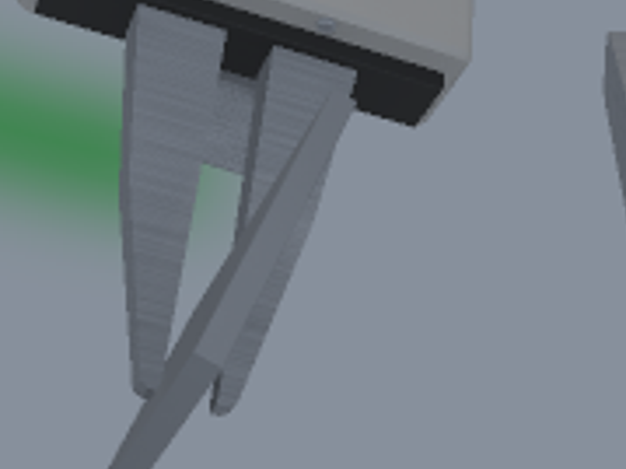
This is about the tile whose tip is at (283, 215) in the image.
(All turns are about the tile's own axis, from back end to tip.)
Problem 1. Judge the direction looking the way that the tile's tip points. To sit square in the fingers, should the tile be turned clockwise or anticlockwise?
Clockwise
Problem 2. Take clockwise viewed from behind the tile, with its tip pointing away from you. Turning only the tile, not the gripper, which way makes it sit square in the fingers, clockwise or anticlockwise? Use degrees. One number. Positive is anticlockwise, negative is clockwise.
-17
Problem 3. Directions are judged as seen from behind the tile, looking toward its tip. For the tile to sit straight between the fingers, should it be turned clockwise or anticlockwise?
Clockwise
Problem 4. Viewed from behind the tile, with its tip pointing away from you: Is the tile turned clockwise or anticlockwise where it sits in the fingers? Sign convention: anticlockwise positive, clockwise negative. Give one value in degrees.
17
